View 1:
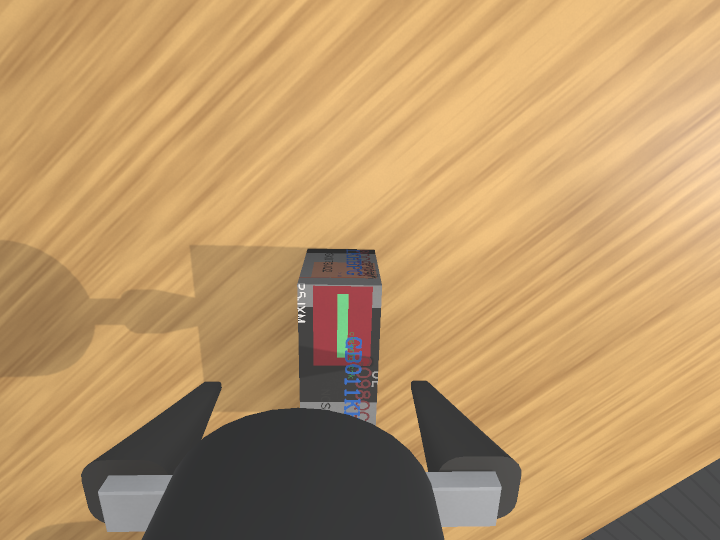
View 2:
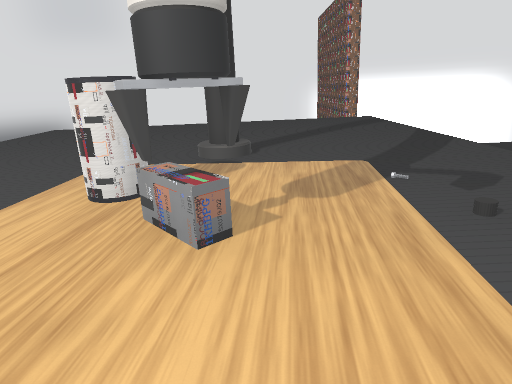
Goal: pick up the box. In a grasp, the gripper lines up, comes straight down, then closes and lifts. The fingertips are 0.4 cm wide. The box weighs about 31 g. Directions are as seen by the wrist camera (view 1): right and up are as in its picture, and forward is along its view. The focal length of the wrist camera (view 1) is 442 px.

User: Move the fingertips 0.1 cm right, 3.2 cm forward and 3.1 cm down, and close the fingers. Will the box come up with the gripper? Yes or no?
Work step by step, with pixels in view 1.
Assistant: Open fingertips: (248, 438) and (405, 436)
Their height above the table: 4.1 cm
Way in: clear.
The fingers overlap it by 0.4 cm from their tips.
Width at the pads: 3.0 cm
Once gripped, the pads press on it head-on.
Weight: about 31 g
Center of mass: (339, 357), 2.8 cm horizontally from the middle of where it's gripped
The pads can hold that.
Answer: Yes

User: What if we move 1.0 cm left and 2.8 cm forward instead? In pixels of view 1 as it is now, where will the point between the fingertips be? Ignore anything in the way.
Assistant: (299, 367)
